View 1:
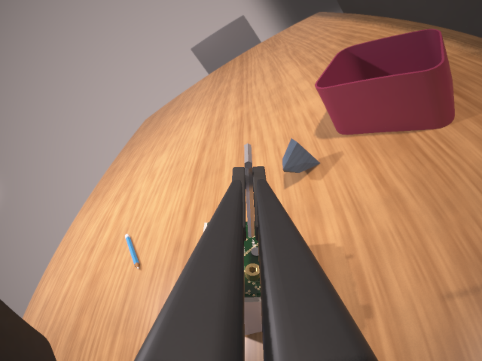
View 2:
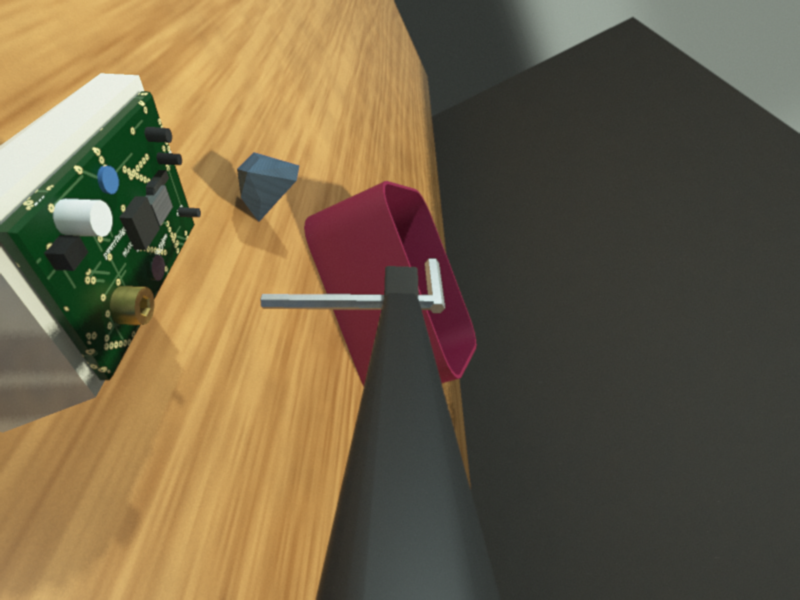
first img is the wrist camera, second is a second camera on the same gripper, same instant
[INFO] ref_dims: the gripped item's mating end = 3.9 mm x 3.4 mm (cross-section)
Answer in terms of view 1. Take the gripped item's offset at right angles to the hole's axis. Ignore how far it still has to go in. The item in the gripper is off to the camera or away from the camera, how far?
Away from the camera, 2.6 mm.
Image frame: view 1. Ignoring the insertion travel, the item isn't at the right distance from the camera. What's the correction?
Bring it closer to the camera.
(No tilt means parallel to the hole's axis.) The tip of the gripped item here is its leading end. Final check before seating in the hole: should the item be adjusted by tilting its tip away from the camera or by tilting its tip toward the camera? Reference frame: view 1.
It should be adjusted by tilting its tip 2° away from the camera.
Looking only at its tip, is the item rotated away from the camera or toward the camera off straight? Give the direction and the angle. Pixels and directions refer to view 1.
Toward the camera, 2°
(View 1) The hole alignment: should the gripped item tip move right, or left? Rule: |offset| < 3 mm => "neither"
neither
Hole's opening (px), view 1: x=252, y=269
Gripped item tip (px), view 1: x=251, y=235
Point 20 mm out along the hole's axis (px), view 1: x=252, y=248
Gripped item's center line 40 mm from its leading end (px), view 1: x=248, y=171
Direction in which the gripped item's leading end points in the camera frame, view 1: [0.04, 0.83, 0.56]
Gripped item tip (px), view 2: x=261, y=301
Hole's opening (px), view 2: x=145, y=305
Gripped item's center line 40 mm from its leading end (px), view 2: x=419, y=302
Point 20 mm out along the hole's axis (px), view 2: x=226, y=308
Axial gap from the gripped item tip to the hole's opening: 28.1 mm
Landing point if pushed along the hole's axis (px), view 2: x=148, y=297
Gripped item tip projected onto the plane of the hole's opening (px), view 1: x=252, y=266
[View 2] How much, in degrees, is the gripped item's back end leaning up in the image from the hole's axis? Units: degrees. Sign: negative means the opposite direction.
2
